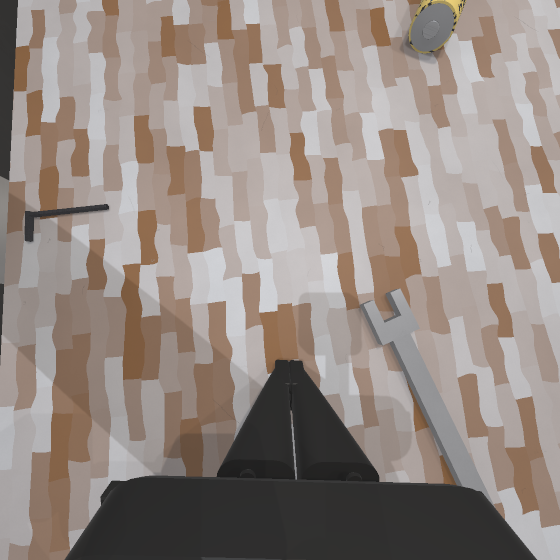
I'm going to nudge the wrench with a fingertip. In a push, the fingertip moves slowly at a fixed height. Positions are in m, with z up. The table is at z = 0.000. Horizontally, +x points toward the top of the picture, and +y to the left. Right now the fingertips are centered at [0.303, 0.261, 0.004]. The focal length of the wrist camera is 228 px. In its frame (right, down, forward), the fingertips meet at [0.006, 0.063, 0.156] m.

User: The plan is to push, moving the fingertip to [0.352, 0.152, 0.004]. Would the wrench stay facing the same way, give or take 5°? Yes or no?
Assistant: No

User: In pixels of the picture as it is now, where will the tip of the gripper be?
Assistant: [437, 300]
